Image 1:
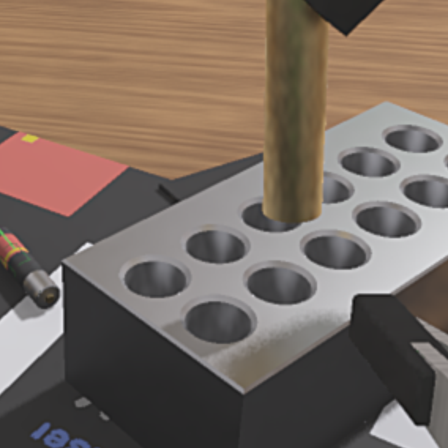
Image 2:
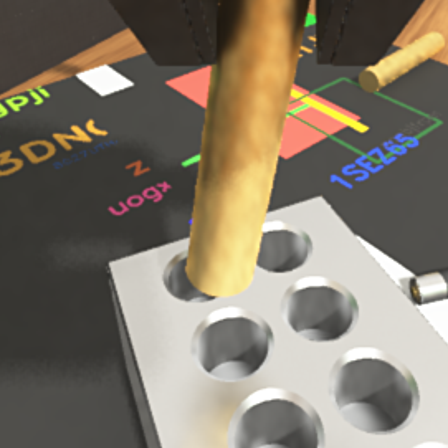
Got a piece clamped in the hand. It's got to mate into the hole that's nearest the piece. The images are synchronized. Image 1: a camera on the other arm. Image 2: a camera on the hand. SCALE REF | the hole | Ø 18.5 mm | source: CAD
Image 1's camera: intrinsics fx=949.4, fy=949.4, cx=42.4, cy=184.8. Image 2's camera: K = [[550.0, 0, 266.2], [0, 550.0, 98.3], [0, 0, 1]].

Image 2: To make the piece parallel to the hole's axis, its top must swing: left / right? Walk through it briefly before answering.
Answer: Bottom at [220, 269]
50 mm back along its center line: [251, 80]
If it were straight, that would be at [209, 78]
The difference has a component of 42.2 px right
At about 5.32 px/mm, that's 42.2 / 5.32 = 7.9 mm
Its top leans asin(7.9 / 50) = 9° that way, so its bottom points left
=> left
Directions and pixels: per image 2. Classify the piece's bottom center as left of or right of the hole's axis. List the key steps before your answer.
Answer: Bottom at [220, 269], hole at [232, 342]
Gap along the axis ≈ 26.1 mm
Pushed straight in, it lands at [224, 342]
Its miss has a component of 8.1 px left
Scale that way ≈ 3.93 px/mm
Offset = 8.1 / 3.93 = 2.1 mm
=> left
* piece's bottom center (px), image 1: [292, 211]
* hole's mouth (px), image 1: [279, 282]
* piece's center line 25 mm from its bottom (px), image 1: [294, 125]
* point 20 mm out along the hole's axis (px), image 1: [286, 225]
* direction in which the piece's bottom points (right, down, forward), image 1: [0.08, 0.92, 0.39]
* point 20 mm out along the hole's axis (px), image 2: [229, 287]
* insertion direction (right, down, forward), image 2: [0.00, 0.87, 0.49]
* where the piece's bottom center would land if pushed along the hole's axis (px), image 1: [282, 286]
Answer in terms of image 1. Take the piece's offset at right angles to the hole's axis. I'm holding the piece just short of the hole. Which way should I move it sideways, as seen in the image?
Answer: Left.
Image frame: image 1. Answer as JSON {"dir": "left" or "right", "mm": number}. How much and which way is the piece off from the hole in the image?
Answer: {"dir": "right", "mm": 1.0}
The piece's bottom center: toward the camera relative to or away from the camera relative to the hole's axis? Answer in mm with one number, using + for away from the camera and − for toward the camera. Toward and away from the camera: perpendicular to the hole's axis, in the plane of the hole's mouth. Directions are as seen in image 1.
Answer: -1.8
